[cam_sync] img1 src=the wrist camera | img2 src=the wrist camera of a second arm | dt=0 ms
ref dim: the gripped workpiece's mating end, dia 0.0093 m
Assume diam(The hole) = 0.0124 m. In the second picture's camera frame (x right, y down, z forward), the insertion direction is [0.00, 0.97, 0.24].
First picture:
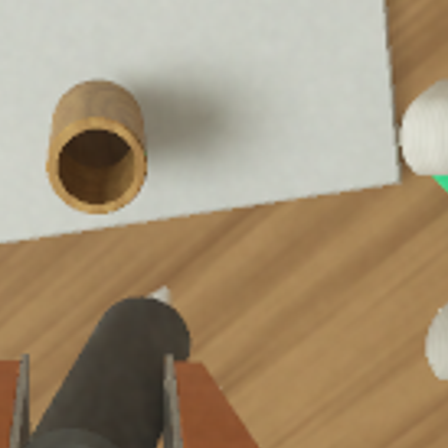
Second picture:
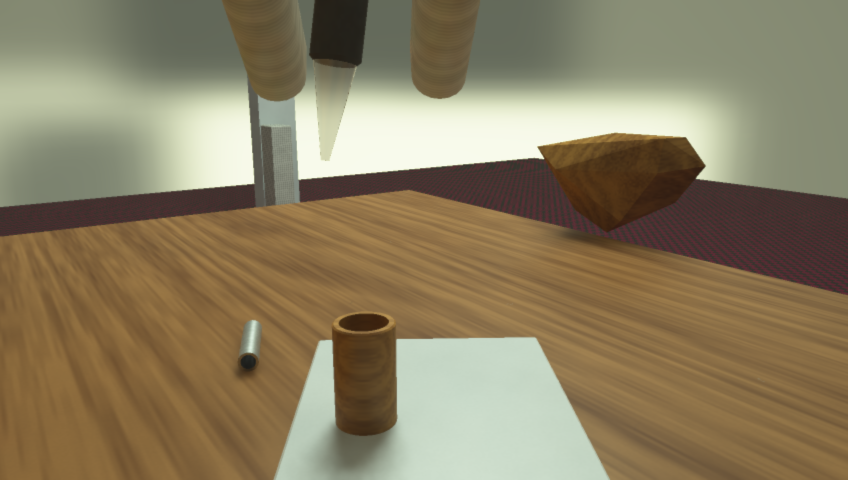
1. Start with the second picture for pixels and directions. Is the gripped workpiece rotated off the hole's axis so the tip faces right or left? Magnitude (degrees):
left, 8°

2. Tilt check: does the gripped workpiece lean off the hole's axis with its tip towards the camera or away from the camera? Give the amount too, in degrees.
towards, 7°

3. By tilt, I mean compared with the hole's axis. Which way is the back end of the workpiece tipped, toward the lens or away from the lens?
Away from the lens

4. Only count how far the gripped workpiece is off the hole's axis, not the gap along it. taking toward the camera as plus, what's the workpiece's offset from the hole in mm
+7.4 mm

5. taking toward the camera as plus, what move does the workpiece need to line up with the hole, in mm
-7.4 mm
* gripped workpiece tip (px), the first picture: (165, 294)
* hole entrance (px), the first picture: (96, 167)
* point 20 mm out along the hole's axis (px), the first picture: (96, 205)
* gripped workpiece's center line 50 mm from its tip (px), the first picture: (103, 425)
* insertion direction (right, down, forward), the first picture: [0.00, -0.39, 0.92]
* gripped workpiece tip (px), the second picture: (324, 160)
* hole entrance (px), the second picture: (363, 322)
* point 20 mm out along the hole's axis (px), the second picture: (361, 243)
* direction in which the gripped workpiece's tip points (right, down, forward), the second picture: [-0.12, 0.99, 0.10]
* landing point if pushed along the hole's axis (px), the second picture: (331, 335)
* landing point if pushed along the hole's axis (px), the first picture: (155, 201)
